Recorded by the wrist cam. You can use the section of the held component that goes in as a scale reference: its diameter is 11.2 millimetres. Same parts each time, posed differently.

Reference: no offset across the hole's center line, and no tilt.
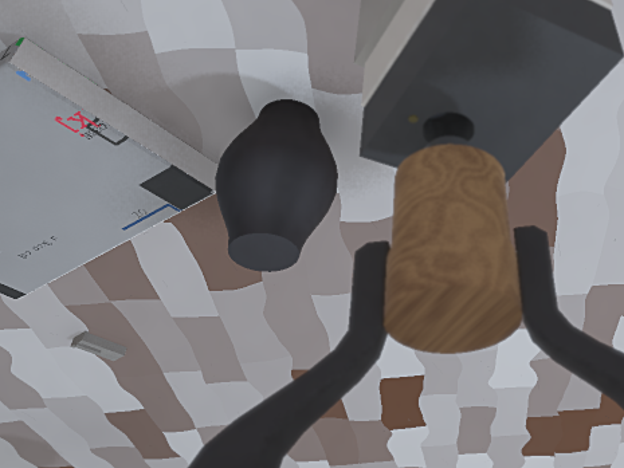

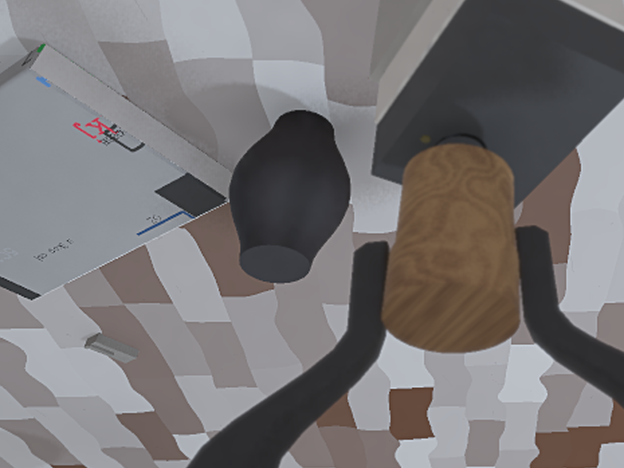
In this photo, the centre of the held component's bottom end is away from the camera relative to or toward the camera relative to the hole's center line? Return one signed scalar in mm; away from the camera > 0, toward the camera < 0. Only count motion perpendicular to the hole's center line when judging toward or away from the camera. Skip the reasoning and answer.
-2.0
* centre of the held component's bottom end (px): [460, 153]
